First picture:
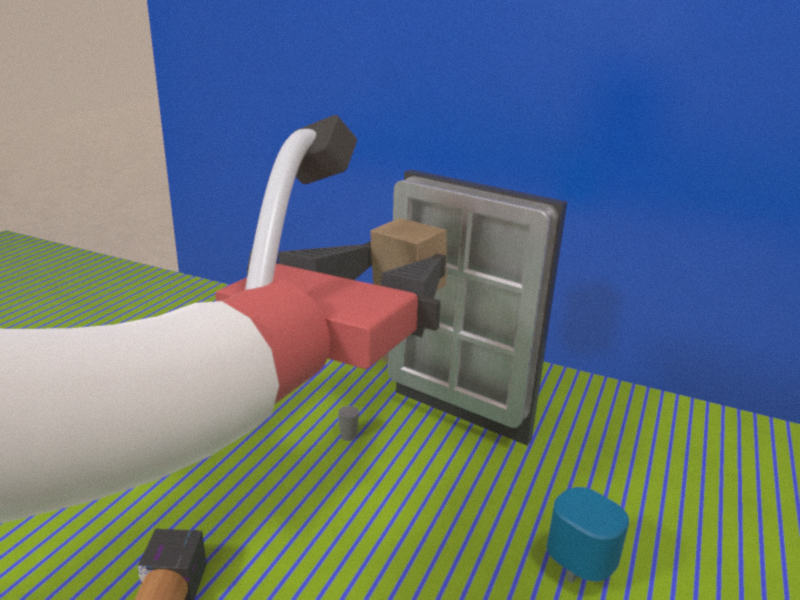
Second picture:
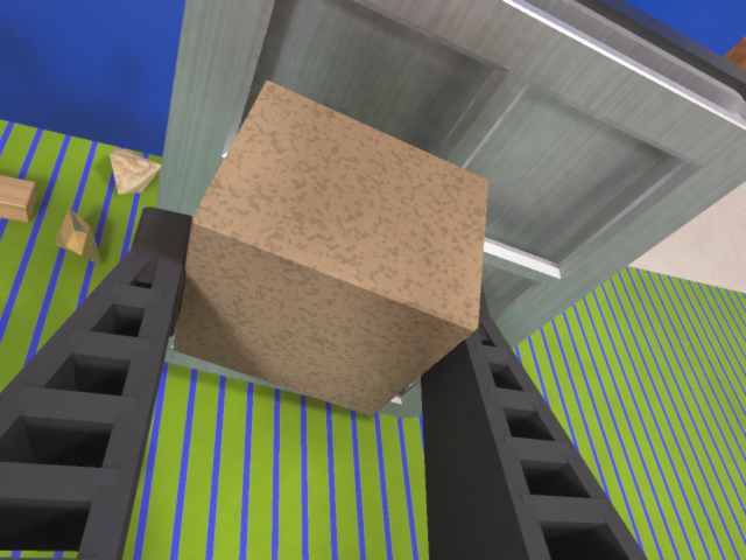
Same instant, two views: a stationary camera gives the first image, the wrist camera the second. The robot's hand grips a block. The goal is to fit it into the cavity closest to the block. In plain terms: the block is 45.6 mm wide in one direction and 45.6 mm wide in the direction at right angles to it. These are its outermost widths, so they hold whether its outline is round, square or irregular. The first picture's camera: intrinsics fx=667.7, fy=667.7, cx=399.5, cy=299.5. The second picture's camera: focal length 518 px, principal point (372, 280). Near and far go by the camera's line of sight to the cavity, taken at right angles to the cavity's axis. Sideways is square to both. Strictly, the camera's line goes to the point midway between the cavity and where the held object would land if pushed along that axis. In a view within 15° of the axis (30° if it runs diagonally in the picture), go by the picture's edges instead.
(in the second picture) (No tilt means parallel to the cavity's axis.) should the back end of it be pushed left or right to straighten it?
right
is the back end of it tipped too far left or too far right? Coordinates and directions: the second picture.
left
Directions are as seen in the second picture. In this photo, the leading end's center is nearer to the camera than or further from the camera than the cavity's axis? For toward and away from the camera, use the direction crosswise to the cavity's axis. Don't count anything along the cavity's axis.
further
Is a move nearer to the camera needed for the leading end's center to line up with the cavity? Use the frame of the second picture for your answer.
yes
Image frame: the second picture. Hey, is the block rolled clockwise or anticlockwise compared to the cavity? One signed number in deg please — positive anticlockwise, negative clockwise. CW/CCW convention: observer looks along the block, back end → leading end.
2
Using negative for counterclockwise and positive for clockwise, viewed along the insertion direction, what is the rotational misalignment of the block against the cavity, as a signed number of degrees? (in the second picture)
-2°
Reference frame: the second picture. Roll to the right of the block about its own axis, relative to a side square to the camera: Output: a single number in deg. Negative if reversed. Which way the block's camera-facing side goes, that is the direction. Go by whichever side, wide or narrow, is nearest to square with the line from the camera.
7
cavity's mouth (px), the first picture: (433, 233)
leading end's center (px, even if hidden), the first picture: (423, 251)
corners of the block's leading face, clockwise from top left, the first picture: (400, 218), (446, 230), (446, 284), (402, 270)
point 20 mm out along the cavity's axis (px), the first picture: (419, 240)
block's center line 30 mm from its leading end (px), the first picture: (398, 263)
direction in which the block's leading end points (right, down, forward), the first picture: [0.64, -0.36, 0.68]
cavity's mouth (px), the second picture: (352, 117)
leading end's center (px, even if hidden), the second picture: (344, 205)
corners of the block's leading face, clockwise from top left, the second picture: (269, 81), (485, 179), (395, 290), (232, 226)
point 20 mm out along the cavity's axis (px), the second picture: (343, 176)
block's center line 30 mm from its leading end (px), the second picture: (310, 317)
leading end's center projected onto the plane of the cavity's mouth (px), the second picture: (352, 149)
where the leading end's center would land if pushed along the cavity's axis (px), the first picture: (436, 244)
